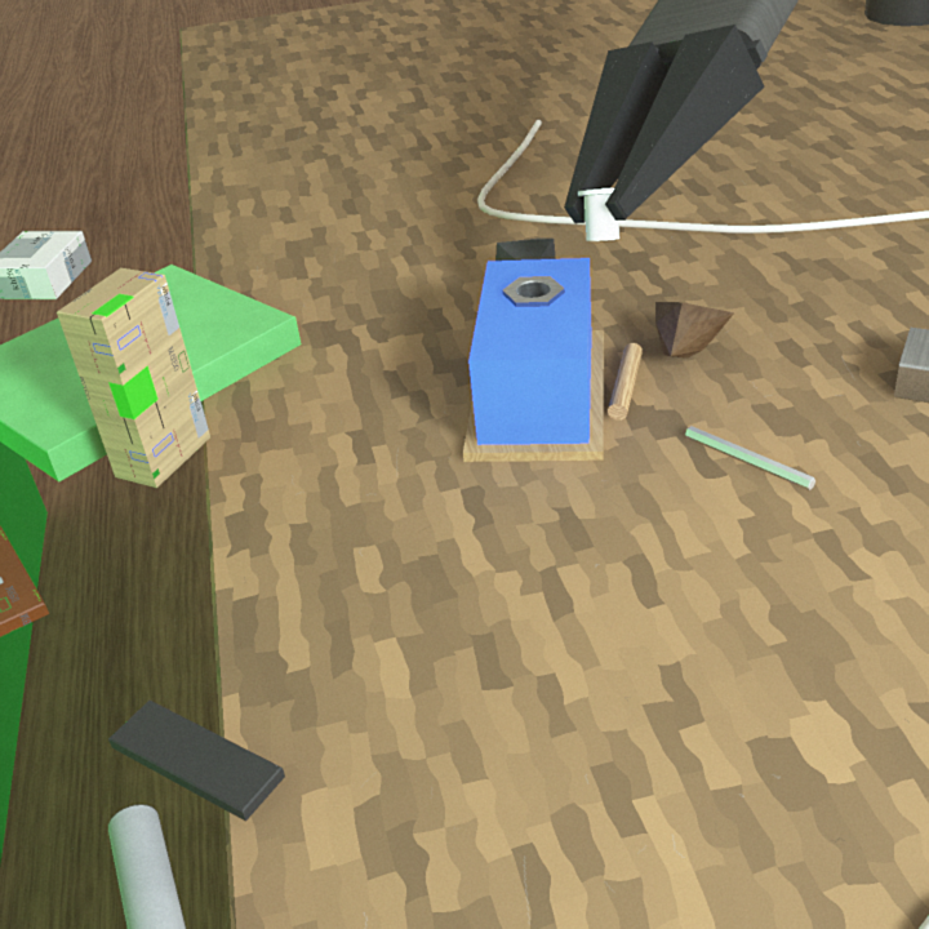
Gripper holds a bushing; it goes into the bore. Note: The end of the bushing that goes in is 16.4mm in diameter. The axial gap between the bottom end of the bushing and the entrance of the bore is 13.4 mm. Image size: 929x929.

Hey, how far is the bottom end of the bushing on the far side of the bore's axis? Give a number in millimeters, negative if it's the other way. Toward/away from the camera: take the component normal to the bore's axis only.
23.6

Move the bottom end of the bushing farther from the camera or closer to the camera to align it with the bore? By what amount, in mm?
23.6 mm closer

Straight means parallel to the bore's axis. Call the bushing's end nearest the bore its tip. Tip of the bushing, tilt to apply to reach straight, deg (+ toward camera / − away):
-24°

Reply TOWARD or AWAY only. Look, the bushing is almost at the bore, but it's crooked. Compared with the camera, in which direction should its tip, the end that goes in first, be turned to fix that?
AWAY
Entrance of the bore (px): [533, 289]
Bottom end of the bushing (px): [602, 239]
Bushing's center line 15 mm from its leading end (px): [601, 209]
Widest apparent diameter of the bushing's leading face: 32 px
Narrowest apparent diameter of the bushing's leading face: 1 px
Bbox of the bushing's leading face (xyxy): [586, 238, 618, 240]
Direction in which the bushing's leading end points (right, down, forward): [0.08, 0.97, 0.22]
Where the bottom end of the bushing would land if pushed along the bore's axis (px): [603, 263]
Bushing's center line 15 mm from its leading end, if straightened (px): [602, 211]
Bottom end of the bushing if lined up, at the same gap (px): [532, 264]
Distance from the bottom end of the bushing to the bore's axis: 42.8 mm
